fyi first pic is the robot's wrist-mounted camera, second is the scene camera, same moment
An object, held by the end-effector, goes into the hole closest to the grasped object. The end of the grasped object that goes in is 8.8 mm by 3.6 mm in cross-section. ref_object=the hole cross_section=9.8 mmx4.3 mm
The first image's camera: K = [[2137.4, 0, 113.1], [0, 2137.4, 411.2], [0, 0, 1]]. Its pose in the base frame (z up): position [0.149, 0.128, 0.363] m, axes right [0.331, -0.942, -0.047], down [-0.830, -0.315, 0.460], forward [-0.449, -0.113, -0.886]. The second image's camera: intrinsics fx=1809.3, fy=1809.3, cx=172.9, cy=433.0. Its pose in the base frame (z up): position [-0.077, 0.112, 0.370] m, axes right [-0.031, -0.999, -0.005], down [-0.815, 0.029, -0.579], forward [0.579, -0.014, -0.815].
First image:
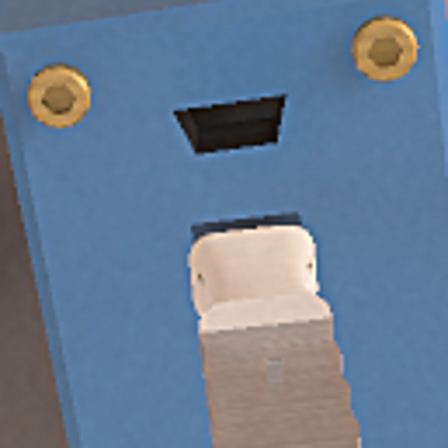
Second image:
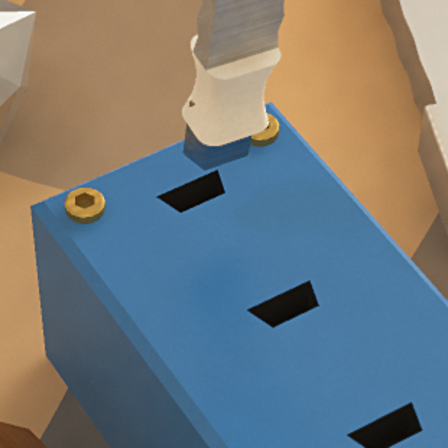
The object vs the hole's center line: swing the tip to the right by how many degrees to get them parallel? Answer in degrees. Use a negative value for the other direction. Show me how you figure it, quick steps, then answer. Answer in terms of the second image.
Tip at [219, 154]
20 mm back along its center line: [237, 39]
If it were straight, that would be at [221, 36]
The difference has a component of 15.5 px to the right
At about 8.4 px/mm, that's 15.5 / 8.4 = 1.8 mm
Its rear end leans asin(1.8 / 20) = 5° that way, so its tip points to the left
Final answer: 5
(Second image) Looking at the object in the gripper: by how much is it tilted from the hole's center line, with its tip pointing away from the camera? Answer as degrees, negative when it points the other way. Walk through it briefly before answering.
If it were straight, the object would be seen about 44° from end-on
It's seen about 43° from end-on
Its rear end leans 44 - 43 = 1° nearer to the camera, so its tip points further from the camera
Final answer: 1
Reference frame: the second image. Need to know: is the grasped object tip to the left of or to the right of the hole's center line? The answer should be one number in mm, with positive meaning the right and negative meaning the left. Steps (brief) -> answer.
Tip at [219, 154], hole at [195, 192]
Gap along the axis ≈ 11.9 mm
Pushed straight in, it lands at [217, 217]
Its miss has a component of 23.2 px to the right
Scale that way ≈ 7.45 px/mm
Offset = 23.2 / 7.45 = 3.1 mm
Final answer: 3.1
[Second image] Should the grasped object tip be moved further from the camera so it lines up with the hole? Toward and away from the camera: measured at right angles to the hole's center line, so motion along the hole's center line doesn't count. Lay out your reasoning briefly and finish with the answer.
The second image: tip at [219, 154], hole at [195, 192]
The first image: tip at [246, 237], hole at [232, 125]
Let g be the gap along the axis, d the offset away from the second image's camera, and s the offset to the right in the second image
s ≈ 3.1 mm
In the second image it looks 4.9 mm out along the axis: 0.68 g + 0.73 d - 0.01 s = 4.9
In the first image it looks 9.0 mm out along the axis: 0.34 g - 0.86 d + 0.39 s = 9.0
Solving: g = 11.9 mm, d = -4.3 mm
Final answer: Yes
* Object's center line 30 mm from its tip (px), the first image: [282, 425]
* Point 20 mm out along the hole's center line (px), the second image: [195, 83]
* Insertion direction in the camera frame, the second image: [0.01, 0.58, 0.82]
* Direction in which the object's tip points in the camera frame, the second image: [-0.09, 0.56, 0.83]
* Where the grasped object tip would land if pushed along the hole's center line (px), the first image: [245, 183]
